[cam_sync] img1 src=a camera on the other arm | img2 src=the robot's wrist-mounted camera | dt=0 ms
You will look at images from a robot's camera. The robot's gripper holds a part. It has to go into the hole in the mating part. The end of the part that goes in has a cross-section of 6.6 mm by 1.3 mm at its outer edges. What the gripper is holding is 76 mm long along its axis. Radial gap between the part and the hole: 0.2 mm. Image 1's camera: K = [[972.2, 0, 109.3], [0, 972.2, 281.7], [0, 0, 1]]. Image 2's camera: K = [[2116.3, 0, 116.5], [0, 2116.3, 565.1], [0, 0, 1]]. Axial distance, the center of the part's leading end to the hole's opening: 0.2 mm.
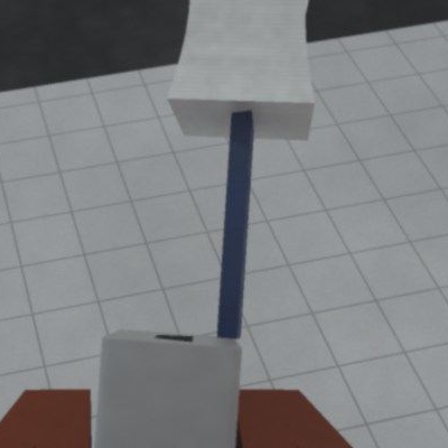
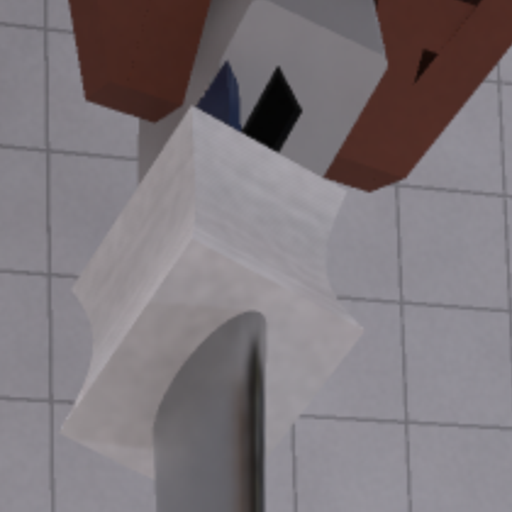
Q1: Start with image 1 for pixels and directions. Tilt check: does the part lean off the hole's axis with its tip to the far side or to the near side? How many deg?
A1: near side, 2°
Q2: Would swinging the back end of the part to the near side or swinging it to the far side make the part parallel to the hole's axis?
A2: near side
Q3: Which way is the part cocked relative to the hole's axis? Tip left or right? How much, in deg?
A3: 0°
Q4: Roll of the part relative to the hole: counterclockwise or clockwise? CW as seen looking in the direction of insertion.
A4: clockwise
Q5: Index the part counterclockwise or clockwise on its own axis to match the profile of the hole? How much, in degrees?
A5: counterclockwise, 5°
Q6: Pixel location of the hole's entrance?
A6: (174, 337)
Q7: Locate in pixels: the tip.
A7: (228, 338)
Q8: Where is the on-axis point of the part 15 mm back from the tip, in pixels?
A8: (243, 105)
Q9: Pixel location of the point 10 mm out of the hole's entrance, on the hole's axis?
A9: (184, 183)
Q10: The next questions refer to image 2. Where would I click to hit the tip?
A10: (204, 113)
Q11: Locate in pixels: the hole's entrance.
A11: (259, 143)
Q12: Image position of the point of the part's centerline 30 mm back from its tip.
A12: (209, 427)
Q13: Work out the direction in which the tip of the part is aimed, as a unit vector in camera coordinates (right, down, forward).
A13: [0.03, -0.61, 0.79]
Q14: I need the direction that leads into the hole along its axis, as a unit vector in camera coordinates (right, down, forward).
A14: [0.01, -0.59, 0.81]
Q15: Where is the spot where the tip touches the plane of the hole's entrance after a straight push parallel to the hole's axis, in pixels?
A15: (204, 111)
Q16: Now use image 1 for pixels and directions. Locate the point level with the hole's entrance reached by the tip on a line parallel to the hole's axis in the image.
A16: (228, 341)
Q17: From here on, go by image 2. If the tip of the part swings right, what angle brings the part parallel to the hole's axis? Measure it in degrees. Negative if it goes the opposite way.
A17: -1
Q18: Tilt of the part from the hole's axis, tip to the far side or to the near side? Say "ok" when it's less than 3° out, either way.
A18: ok
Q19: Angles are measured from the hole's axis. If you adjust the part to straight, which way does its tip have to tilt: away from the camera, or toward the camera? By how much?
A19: Away from the camera, 2 degrees
